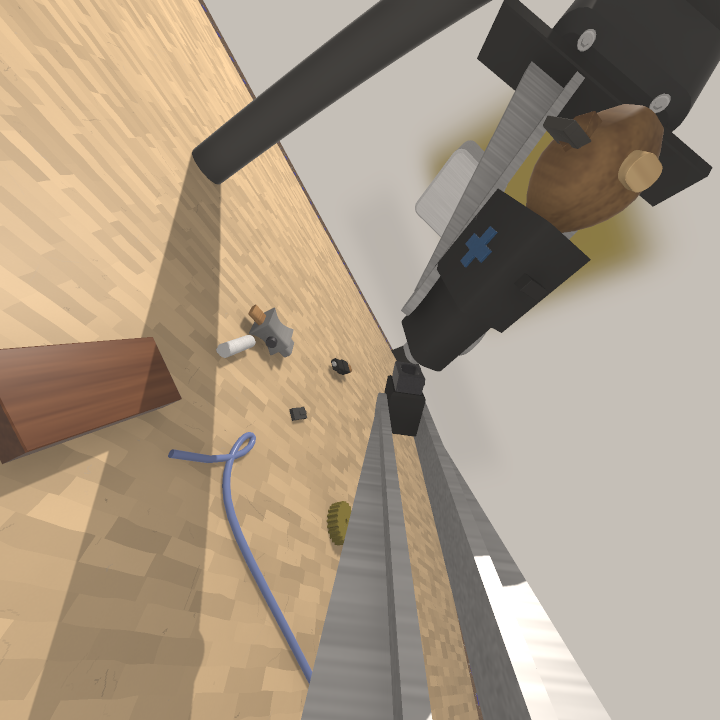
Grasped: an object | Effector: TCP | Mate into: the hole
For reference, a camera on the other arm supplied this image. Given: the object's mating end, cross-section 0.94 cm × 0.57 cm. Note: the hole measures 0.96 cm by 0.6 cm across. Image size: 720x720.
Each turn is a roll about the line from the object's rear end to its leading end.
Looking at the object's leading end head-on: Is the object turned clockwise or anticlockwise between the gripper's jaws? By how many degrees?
Clockwise, 28°
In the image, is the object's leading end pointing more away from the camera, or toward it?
Away
